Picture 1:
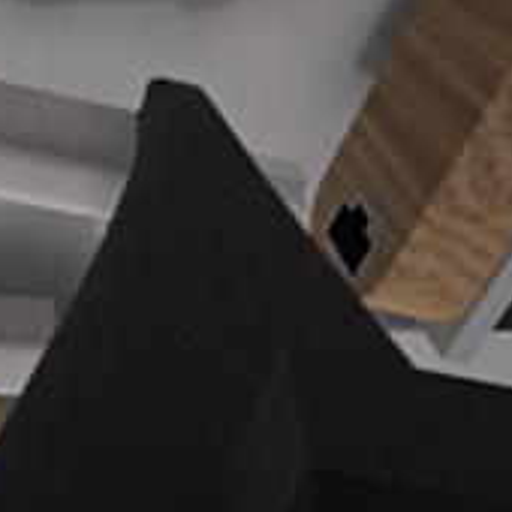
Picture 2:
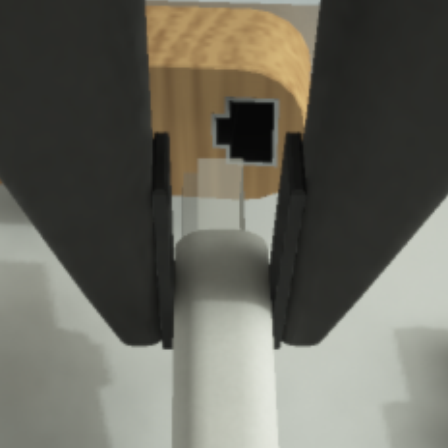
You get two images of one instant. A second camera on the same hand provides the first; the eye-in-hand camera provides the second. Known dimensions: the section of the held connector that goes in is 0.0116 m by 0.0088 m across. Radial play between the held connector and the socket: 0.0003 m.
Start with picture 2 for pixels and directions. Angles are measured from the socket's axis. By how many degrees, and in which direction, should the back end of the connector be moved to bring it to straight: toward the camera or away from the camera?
8°, toward the camera
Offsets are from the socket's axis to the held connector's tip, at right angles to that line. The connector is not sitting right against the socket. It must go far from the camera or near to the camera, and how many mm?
Near to the camera, by 0.7 mm.
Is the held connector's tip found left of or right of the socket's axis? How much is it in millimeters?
3.8 mm left
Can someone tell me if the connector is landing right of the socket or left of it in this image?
It's landing left of it.
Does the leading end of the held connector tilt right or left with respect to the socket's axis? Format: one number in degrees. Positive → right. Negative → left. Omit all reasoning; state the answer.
-8
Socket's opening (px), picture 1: (348, 238)
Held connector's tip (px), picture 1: (293, 201)
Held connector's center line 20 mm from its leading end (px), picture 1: (170, 174)
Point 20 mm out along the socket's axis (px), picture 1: (239, 211)
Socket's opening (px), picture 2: (251, 132)
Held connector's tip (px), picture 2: (219, 182)
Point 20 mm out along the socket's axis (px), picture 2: (239, 218)
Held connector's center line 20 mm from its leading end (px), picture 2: (221, 292)
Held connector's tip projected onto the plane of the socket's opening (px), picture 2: (227, 132)
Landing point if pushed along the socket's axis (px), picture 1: (359, 218)
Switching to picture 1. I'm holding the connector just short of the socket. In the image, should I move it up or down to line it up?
down
